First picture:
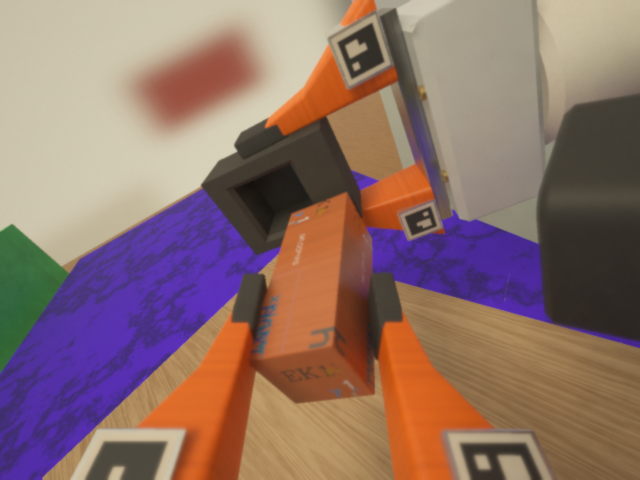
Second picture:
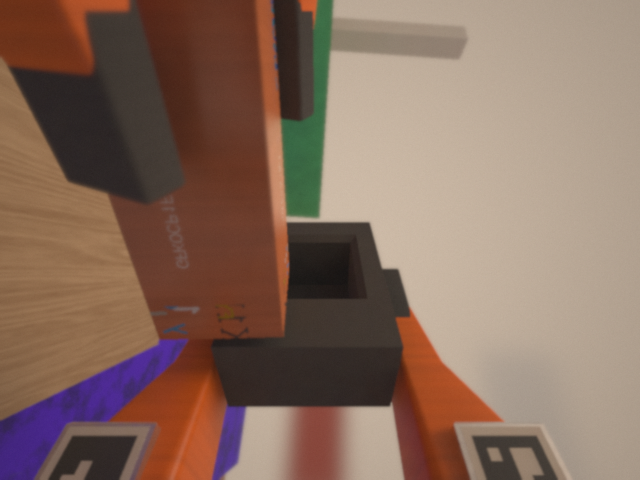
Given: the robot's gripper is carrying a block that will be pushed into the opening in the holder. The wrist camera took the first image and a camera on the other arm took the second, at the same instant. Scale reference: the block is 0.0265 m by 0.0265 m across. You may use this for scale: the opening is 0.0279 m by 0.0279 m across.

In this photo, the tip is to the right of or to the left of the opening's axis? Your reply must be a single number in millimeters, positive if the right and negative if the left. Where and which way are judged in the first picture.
25.1
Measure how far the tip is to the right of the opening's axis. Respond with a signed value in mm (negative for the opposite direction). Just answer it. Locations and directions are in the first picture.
25.1
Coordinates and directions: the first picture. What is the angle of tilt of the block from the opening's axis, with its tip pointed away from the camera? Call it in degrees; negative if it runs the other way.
-2
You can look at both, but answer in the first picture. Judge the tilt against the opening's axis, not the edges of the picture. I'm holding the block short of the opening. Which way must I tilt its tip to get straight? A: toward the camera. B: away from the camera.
B
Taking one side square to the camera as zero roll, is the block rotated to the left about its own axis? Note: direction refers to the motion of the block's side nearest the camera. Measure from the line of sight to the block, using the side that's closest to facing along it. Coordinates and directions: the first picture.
yes
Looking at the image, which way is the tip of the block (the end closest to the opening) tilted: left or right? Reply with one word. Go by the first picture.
right
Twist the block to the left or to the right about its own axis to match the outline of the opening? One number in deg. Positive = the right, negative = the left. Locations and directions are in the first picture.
2
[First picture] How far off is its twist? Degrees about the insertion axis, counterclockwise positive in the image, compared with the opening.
+2
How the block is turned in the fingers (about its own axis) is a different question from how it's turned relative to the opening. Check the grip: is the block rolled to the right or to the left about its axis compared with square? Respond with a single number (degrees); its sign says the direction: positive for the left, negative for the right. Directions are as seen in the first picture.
27
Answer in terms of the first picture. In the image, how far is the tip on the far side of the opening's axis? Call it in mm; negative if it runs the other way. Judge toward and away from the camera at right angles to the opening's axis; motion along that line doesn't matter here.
4.4
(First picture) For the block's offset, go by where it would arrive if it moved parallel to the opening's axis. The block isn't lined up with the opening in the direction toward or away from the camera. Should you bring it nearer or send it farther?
Nearer
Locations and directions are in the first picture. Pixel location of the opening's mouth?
[277, 205]
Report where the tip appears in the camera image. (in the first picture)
[332, 225]
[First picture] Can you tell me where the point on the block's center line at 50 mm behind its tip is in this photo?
[319, 320]
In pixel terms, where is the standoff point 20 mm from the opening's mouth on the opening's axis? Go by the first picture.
[268, 233]
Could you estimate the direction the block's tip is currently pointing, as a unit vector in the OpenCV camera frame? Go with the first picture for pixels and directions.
[0.11, -0.64, 0.76]
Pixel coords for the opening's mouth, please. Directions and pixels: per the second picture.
[308, 262]
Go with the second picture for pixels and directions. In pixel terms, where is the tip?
[234, 299]
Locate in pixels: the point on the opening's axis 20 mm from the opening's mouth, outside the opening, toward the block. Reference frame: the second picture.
[307, 203]
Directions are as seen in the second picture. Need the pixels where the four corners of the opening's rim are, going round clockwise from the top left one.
[269, 237], [350, 237], [359, 293], [255, 293]
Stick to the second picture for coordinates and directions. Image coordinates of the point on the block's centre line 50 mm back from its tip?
[195, 77]
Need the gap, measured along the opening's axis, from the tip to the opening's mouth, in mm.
1.7 mm
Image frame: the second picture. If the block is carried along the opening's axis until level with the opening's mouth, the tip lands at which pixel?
[235, 304]
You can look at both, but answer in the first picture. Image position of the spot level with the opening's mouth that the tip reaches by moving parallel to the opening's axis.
[332, 223]
